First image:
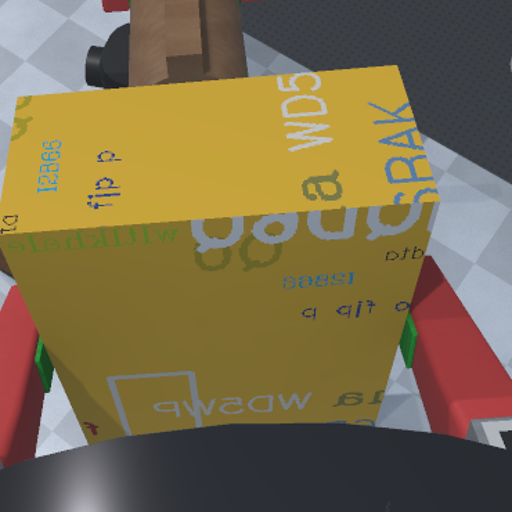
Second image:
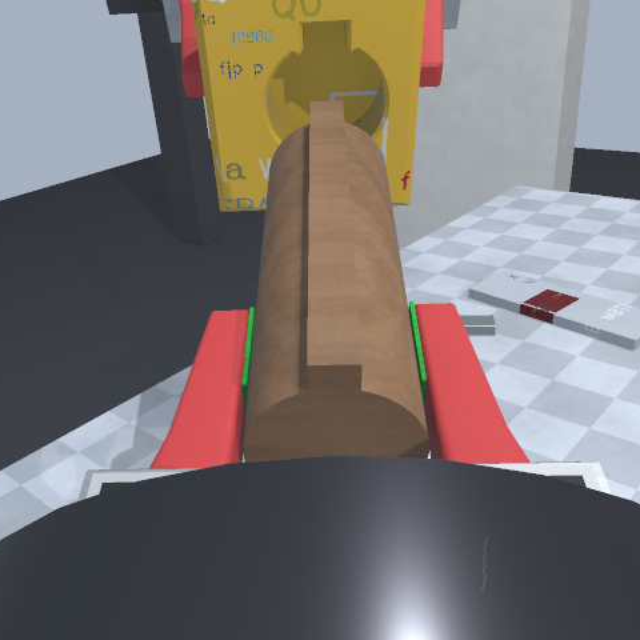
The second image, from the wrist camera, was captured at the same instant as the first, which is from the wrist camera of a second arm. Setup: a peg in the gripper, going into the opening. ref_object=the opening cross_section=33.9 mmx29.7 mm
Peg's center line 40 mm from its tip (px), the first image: [185, 15]
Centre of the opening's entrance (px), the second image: [325, 105]
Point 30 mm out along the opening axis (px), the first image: [189, 111]
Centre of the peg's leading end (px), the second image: [327, 176]
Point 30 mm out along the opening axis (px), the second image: [327, 163]
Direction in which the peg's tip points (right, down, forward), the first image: [0.04, 0.82, -0.58]
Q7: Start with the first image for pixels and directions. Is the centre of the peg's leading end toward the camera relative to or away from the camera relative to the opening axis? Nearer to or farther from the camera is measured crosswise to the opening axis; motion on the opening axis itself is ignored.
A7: Away
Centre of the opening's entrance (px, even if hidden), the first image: [194, 221]
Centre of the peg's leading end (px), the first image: [190, 127]
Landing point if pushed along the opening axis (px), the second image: [325, 119]
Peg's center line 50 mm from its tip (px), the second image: [331, 321]
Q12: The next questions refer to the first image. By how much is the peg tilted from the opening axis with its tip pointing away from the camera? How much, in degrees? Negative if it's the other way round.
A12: 0
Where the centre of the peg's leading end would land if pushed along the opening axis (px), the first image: [196, 235]
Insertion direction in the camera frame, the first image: [0.04, 0.82, -0.58]
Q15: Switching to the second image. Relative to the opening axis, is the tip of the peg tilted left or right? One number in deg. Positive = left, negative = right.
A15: 0
